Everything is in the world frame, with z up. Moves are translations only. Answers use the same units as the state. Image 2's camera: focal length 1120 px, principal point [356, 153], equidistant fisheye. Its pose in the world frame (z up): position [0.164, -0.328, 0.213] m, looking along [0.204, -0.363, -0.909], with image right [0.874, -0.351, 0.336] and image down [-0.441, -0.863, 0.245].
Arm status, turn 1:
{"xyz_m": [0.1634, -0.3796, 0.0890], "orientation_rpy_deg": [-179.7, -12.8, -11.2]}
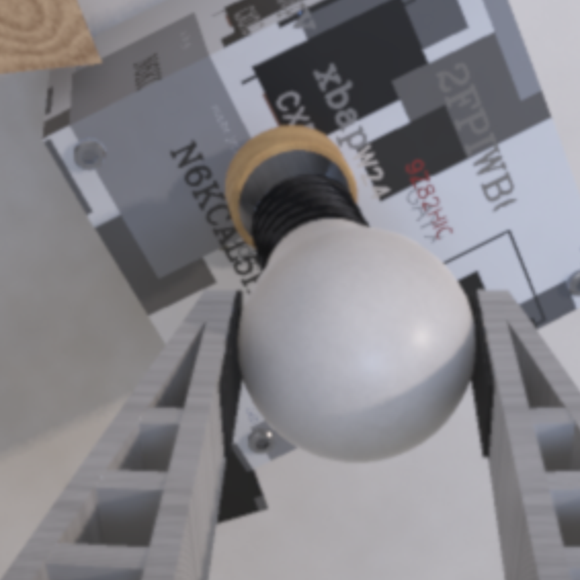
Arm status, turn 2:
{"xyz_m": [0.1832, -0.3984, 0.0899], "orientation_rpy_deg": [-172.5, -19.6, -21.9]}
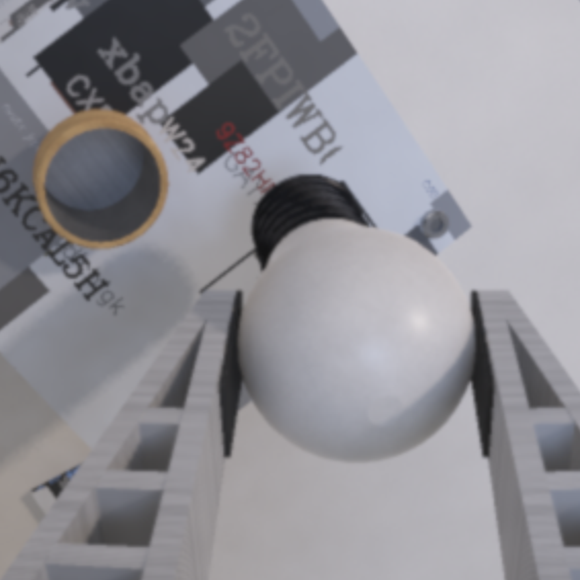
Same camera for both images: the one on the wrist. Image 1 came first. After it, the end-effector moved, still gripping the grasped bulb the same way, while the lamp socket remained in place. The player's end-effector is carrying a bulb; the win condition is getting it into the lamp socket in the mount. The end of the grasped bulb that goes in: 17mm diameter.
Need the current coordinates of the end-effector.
[0.1832, -0.3984, 0.0899]
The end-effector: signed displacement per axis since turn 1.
[0.0198, -0.0188, 0.0009]
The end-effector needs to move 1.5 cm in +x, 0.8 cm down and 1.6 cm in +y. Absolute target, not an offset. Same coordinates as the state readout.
[0.1982, -0.3824, 0.0819]
